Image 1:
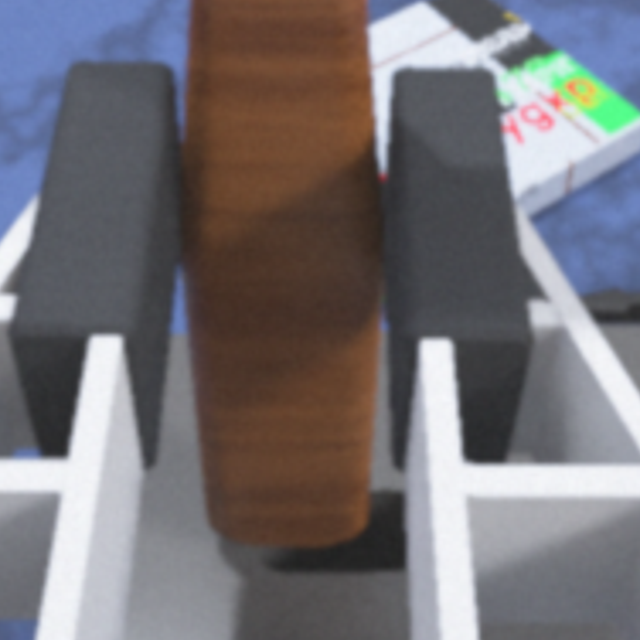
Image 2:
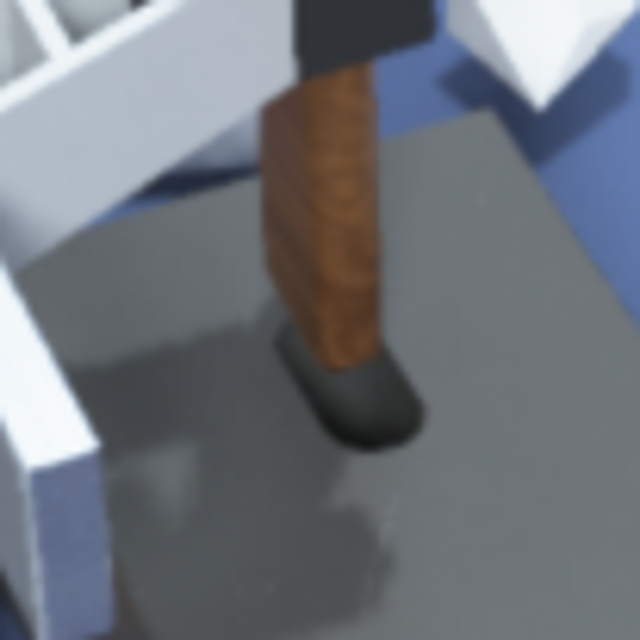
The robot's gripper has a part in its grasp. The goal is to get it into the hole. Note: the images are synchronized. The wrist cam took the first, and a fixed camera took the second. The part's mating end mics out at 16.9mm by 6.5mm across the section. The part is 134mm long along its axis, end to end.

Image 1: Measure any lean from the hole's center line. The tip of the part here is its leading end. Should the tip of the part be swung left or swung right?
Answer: It should be swung right.
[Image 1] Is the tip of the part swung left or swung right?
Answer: It's swung left.
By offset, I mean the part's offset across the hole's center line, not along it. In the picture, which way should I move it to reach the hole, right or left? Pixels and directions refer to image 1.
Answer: right
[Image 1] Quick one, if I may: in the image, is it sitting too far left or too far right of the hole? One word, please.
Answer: left
